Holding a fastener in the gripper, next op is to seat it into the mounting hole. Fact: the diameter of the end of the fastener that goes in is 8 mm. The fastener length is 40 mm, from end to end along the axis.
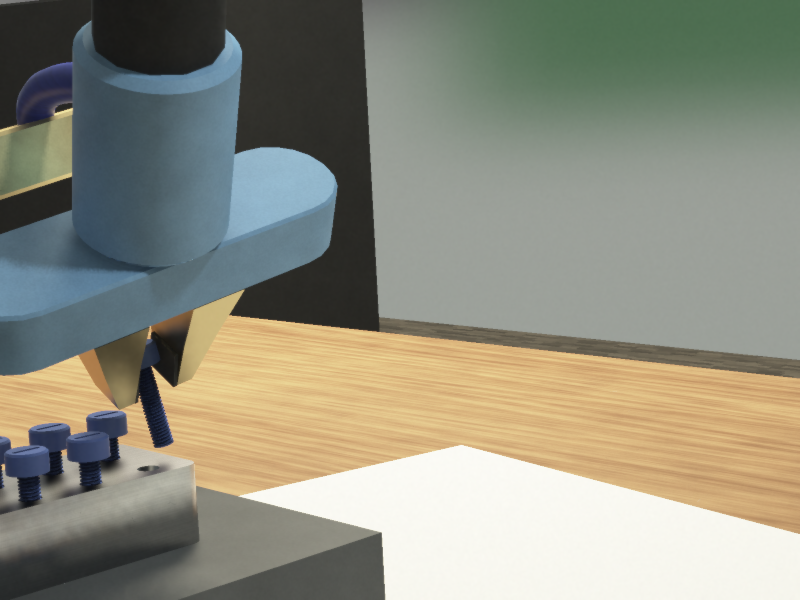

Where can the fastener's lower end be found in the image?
[163, 444]
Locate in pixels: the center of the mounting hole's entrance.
[148, 468]
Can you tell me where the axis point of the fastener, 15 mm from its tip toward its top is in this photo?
[152, 407]
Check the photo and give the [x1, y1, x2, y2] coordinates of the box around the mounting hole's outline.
[137, 465, 159, 471]
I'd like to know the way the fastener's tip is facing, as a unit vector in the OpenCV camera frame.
[0.24, 0.94, 0.23]
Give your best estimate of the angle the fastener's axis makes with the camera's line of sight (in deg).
74.3
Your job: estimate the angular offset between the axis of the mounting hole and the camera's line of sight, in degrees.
76.1
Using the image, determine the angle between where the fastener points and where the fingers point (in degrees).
32.9
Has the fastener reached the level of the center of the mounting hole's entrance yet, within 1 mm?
no
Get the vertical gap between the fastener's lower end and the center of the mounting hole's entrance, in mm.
6.8
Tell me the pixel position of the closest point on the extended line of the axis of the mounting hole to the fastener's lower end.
[146, 450]
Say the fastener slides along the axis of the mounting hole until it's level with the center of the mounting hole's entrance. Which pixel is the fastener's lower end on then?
[165, 461]
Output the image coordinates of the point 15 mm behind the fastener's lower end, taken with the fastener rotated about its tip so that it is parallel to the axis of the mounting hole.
[161, 405]
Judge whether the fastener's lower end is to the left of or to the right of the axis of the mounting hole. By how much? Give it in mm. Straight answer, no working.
6.4 mm right
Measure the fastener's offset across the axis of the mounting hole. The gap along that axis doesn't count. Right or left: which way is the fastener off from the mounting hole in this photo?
It's off to the right.
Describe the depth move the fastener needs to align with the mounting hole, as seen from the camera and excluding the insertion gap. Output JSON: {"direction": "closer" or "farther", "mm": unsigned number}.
{"direction": "closer", "mm": 7.7}
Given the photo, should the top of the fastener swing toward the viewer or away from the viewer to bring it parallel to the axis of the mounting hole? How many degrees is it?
2.9° away
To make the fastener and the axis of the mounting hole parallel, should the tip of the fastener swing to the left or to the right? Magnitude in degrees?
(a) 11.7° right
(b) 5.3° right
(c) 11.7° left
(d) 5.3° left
c
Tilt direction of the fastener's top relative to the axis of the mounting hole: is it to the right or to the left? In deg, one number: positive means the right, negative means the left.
-11.7
